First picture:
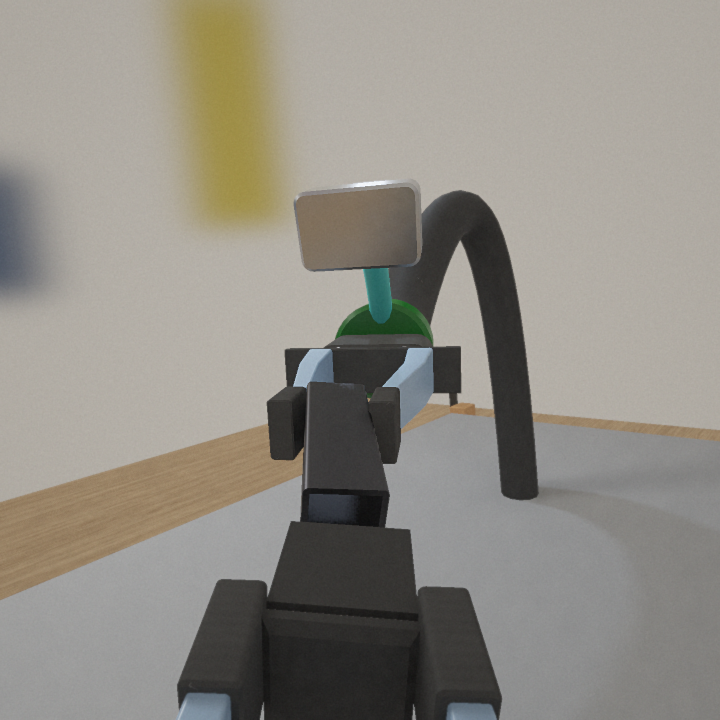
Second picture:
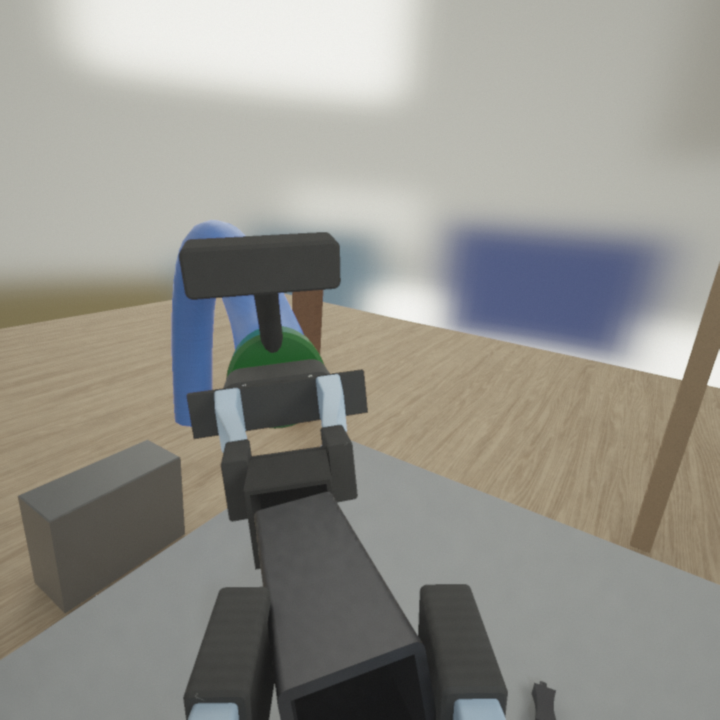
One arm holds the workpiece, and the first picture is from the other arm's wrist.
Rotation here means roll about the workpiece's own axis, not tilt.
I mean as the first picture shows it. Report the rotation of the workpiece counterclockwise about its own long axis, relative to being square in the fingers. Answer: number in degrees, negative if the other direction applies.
-9.8
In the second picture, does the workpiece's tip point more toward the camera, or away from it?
Away
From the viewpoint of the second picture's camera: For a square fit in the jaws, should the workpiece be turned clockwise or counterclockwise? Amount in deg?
Clockwise, 9.8 deg
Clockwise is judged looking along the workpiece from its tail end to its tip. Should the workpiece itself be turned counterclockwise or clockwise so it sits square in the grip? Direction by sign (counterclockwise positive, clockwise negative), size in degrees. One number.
-9.8
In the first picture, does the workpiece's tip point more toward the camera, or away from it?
Toward
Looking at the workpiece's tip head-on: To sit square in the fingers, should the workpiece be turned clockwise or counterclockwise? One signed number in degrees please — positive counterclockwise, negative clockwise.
9.8
